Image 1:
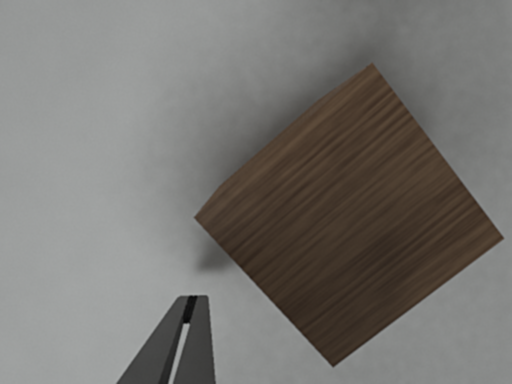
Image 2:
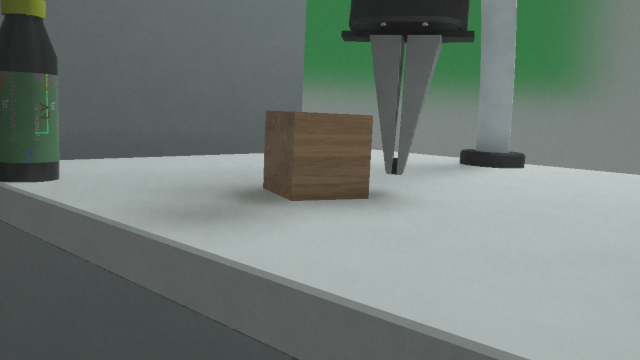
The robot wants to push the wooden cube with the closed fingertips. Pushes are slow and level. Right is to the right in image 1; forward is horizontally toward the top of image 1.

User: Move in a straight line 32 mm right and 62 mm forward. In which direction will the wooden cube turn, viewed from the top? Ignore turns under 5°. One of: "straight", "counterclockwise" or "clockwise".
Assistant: clockwise

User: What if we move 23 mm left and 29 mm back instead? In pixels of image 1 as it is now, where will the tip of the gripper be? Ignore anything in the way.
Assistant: [148, 354]
